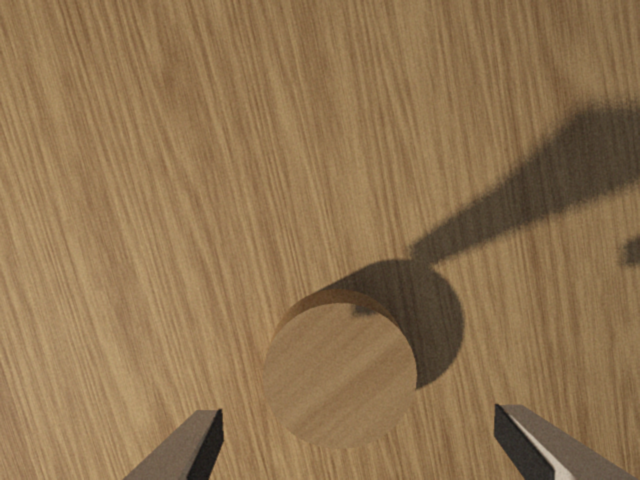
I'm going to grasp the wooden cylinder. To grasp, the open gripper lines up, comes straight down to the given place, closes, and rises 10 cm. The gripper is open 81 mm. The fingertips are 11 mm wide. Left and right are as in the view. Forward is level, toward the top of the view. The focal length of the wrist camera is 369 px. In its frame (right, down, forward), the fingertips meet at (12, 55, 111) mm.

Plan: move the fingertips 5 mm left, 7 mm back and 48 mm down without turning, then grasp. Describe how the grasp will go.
It's held firmly, and lifts cleanly.

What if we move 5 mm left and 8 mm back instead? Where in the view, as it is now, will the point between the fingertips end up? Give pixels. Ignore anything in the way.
(340, 447)

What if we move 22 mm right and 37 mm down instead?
(405, 364)
